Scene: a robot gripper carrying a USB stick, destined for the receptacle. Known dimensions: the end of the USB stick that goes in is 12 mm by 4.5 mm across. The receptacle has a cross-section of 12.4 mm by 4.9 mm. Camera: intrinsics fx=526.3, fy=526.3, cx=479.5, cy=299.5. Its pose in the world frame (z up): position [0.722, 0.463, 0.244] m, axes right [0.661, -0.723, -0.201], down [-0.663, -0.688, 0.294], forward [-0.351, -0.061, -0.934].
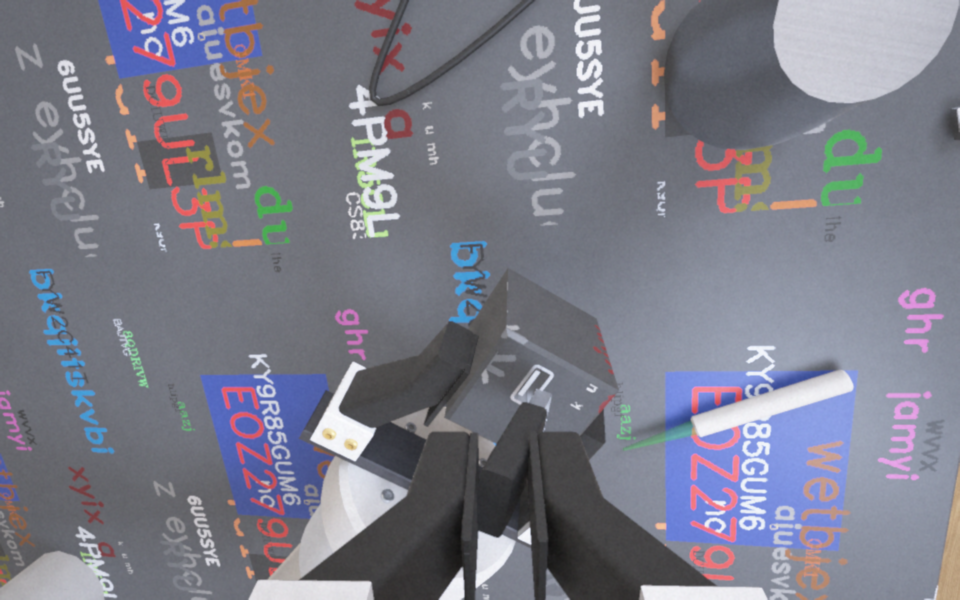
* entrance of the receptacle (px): (531, 386)
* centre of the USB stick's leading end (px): (540, 410)
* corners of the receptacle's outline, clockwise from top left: (536, 366), (551, 374), (527, 405), (512, 397)
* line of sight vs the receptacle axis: 34 degrees
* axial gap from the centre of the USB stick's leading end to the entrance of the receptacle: 7.3 mm
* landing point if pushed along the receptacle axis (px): (539, 394)
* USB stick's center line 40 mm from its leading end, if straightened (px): (549, 528)

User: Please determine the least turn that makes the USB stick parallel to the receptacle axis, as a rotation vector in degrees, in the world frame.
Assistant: [18, 4, 1]

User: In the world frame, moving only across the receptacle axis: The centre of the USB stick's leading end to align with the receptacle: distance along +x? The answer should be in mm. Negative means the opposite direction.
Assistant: +0.6

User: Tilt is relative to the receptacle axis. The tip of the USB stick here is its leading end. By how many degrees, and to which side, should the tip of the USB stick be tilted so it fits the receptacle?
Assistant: 15° to the left

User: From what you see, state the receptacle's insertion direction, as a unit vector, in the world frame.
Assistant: [0.00, 0.19, -0.98]

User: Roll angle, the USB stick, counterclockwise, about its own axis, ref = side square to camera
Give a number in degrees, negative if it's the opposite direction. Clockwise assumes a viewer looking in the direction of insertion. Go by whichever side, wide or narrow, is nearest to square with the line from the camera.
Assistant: +13

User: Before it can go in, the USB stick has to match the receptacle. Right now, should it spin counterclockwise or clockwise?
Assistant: clockwise

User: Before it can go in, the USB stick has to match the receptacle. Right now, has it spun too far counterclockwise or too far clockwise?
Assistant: counterclockwise

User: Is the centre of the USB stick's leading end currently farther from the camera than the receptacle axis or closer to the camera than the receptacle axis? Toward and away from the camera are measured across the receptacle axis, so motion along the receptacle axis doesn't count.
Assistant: farther

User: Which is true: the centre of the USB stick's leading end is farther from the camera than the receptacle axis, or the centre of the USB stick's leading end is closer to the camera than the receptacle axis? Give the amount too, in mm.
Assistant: farther, 3.0 mm

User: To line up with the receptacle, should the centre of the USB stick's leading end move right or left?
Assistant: left

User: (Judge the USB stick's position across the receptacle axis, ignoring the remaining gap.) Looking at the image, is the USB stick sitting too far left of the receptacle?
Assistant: No

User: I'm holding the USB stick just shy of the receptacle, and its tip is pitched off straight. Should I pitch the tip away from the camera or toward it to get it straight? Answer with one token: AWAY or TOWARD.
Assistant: TOWARD

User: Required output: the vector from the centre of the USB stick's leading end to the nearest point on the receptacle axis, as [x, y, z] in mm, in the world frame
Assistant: [0.6, 3.4, 0.7]

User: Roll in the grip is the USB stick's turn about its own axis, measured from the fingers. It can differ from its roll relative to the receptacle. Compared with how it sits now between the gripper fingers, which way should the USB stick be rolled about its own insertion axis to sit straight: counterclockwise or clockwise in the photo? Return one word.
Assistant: counterclockwise
